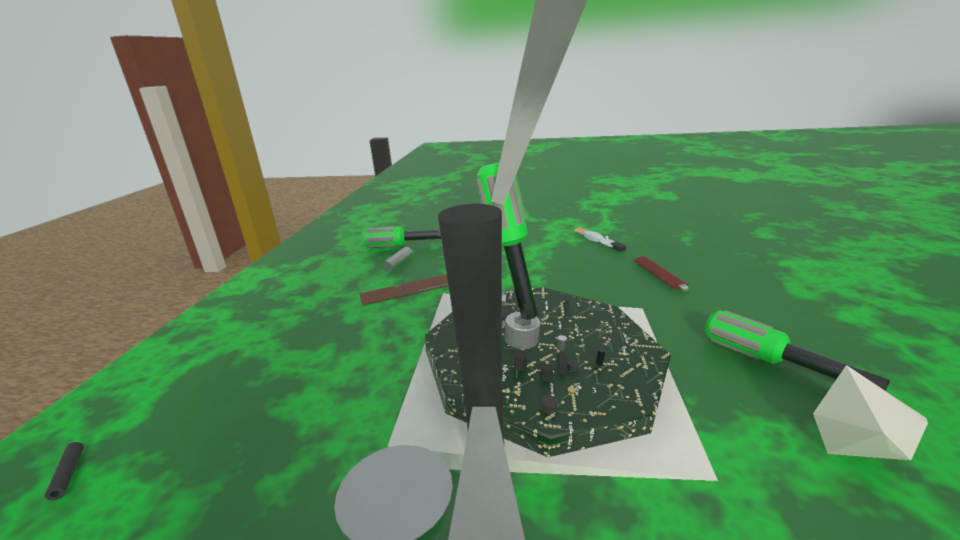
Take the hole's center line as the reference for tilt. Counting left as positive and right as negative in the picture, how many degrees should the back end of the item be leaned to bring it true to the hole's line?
-17°
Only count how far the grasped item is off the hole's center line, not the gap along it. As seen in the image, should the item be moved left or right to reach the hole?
Left
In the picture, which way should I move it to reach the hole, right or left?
left
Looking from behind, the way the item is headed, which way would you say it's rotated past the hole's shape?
Clockwise.
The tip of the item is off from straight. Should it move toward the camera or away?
away
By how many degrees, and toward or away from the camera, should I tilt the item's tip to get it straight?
8 degrees, away from the camera.
